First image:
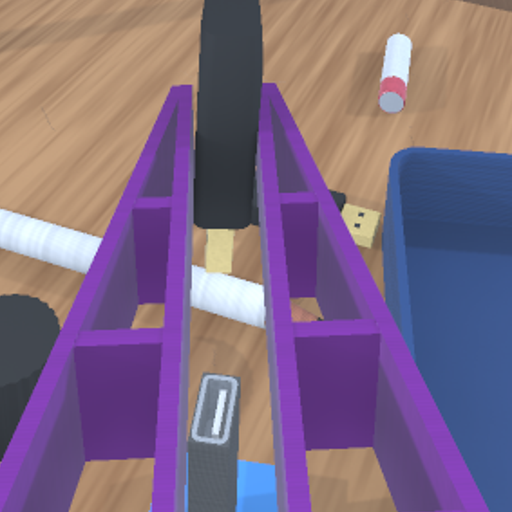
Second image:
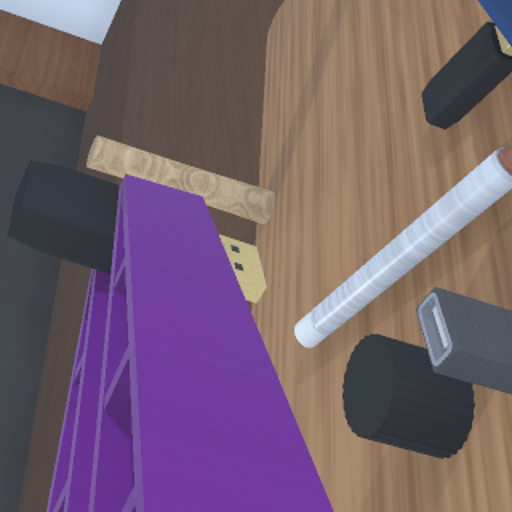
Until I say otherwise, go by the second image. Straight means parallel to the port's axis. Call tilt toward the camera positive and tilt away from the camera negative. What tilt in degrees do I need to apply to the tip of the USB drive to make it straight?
+2°

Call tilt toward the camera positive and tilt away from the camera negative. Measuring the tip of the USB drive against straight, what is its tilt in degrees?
-2°

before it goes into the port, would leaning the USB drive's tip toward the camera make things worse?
no

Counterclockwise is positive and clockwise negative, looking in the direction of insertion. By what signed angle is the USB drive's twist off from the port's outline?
+10°
